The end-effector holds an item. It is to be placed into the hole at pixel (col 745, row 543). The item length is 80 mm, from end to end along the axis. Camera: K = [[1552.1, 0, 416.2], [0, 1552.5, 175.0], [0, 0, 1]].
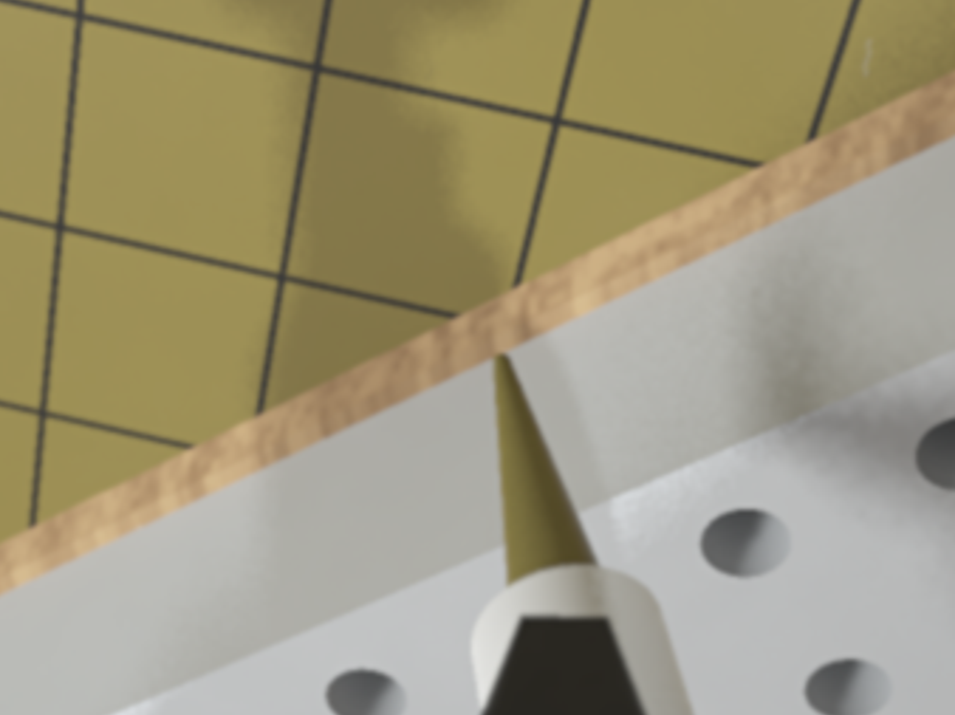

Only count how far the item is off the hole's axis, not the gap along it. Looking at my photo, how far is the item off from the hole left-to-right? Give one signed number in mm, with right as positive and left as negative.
-25 mm

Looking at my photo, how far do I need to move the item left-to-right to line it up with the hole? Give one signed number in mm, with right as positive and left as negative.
+25 mm

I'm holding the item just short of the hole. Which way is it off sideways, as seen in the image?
Left.

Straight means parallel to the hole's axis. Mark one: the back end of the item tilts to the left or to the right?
right

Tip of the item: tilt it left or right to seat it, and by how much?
Right by 10°

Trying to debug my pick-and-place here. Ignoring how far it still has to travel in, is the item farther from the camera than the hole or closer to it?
Closer

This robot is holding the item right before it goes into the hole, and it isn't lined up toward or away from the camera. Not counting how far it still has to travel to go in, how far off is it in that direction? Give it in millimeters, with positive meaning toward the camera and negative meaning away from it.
+26 mm

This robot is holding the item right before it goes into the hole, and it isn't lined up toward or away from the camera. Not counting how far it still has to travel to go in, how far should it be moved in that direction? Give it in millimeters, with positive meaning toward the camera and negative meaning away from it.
-26 mm

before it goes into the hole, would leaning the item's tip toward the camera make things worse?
yes

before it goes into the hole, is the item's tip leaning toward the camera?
yes
